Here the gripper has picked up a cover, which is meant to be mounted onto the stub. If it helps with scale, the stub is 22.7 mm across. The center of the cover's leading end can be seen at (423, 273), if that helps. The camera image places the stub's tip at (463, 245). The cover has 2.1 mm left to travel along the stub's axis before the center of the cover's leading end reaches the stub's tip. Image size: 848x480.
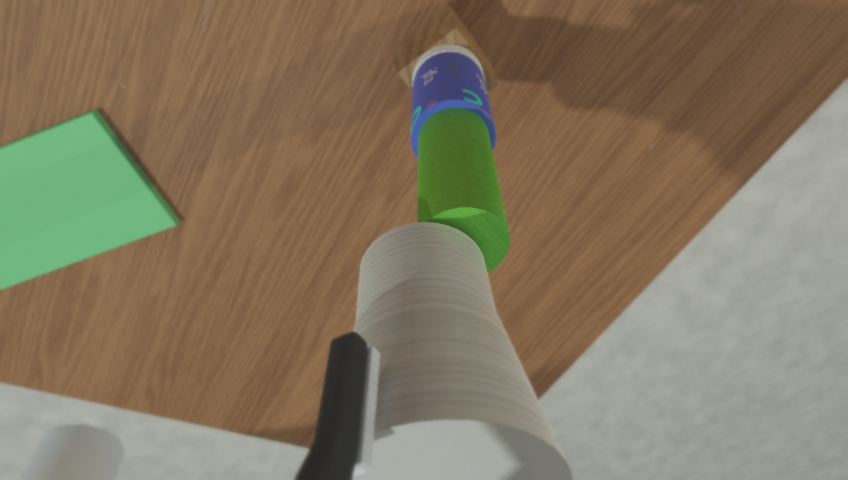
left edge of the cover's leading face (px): (360, 278)
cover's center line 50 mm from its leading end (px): (436, 458)
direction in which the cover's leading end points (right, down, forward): [-0.05, -0.59, 0.81]
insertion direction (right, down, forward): [-0.01, -0.64, 0.77]
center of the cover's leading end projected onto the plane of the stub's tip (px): (423, 267)

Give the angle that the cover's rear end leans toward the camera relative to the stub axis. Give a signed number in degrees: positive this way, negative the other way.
+3

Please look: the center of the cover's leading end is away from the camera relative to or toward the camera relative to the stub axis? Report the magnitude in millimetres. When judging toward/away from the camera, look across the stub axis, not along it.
away, 7 mm

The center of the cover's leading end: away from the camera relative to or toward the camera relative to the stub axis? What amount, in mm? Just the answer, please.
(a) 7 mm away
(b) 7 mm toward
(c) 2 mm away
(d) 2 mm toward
a

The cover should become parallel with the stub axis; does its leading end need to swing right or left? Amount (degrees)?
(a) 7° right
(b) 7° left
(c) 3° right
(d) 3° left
c
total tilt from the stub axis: 4°
